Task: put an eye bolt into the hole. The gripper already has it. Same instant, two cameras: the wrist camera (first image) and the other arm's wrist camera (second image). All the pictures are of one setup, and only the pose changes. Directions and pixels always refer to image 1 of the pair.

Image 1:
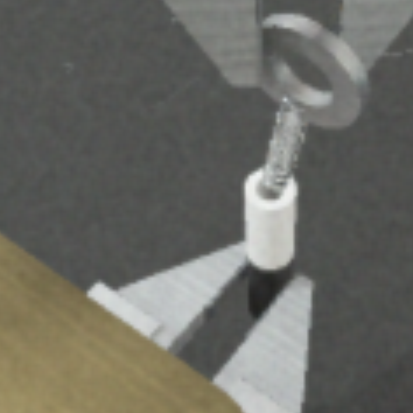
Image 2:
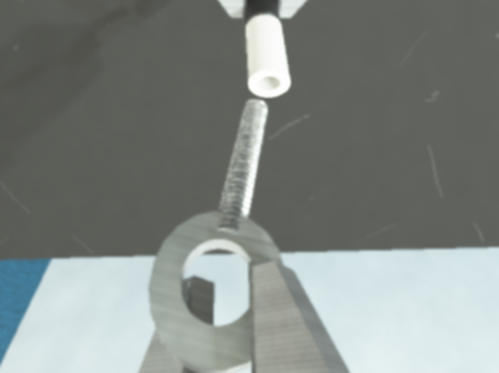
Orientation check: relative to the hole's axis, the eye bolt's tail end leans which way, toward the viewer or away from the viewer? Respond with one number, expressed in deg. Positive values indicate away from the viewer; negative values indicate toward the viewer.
-12

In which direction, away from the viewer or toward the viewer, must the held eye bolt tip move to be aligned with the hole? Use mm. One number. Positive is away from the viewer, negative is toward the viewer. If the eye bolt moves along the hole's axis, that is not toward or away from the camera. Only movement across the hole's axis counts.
5.6

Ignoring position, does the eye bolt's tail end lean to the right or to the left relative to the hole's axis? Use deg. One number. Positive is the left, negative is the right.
-7

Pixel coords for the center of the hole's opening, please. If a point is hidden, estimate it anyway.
[270, 188]

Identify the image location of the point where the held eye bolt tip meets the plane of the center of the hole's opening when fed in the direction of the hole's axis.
[275, 212]

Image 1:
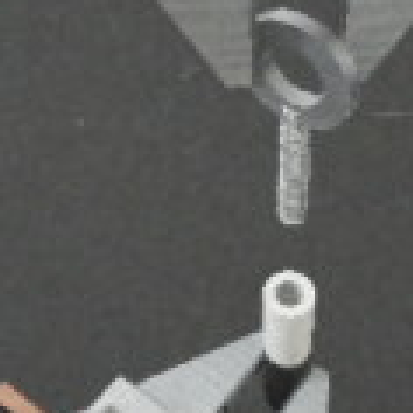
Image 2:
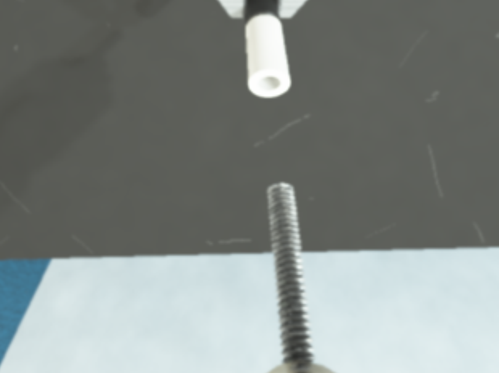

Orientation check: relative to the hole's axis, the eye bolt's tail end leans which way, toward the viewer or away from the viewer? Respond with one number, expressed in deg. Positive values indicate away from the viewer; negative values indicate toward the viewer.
0

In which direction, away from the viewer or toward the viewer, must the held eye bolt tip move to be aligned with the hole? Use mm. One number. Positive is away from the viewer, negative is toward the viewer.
0.0

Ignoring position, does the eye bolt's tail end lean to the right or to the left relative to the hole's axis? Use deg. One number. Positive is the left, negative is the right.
0

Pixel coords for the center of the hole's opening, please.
[289, 293]

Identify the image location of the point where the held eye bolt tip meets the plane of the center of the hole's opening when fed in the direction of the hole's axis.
[289, 293]

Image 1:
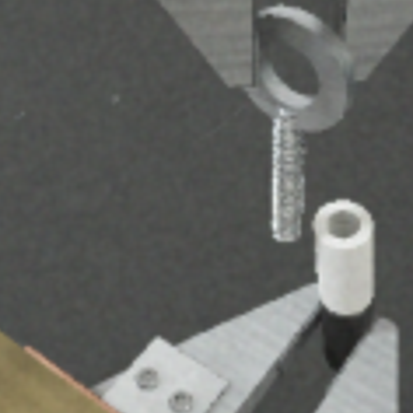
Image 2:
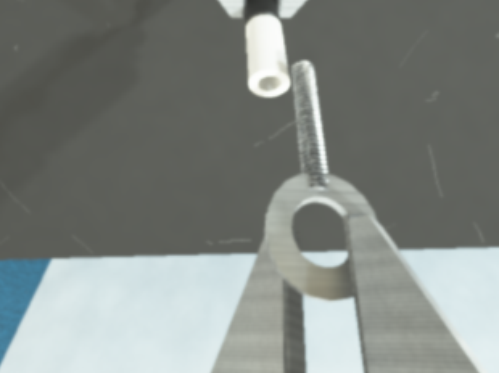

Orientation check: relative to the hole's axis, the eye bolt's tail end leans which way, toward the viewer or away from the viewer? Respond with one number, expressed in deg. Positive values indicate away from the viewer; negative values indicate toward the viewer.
5

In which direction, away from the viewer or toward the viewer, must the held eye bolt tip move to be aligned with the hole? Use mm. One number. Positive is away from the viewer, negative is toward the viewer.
1.1

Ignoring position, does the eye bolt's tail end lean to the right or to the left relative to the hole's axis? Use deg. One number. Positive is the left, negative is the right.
-6

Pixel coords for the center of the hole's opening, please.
[342, 224]

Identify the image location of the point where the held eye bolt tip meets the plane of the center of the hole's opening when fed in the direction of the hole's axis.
[286, 233]

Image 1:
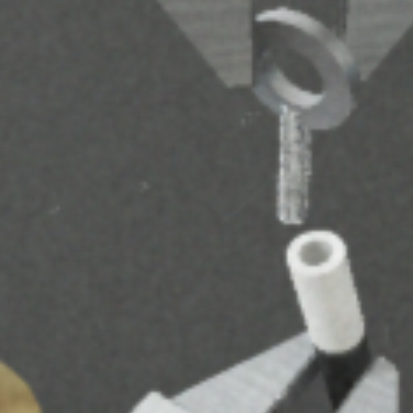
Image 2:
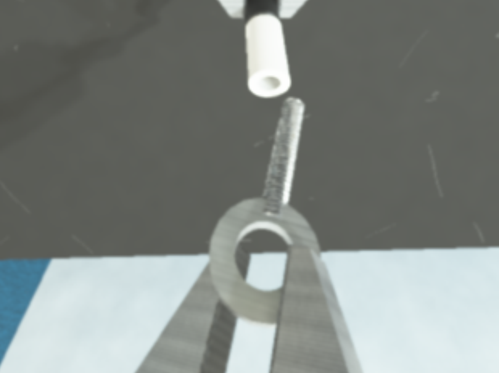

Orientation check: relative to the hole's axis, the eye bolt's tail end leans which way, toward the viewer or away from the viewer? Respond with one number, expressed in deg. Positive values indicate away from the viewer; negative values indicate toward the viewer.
-12

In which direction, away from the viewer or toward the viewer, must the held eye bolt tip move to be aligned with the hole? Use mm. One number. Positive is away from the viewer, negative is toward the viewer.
-6.4

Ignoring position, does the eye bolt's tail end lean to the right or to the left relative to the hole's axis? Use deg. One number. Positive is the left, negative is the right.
-11

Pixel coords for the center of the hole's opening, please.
[315, 252]

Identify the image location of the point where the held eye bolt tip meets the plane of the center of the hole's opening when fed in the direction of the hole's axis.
[297, 229]

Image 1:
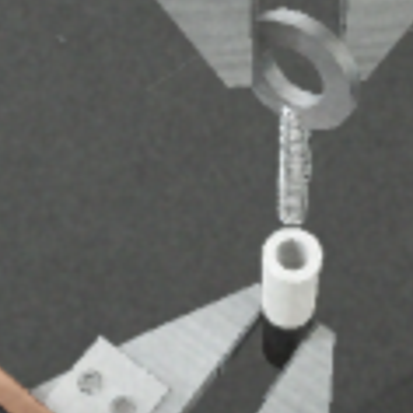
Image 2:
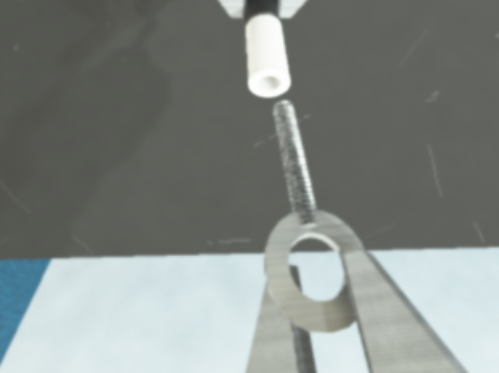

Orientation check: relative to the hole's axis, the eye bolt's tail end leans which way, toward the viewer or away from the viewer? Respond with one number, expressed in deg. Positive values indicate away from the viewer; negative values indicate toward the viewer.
7

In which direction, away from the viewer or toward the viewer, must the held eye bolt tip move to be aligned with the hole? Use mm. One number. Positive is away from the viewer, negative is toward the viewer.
-6.4

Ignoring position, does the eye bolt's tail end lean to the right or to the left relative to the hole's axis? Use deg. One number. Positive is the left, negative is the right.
1

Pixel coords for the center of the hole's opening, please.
[292, 254]

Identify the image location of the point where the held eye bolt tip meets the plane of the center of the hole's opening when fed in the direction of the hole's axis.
[292, 221]
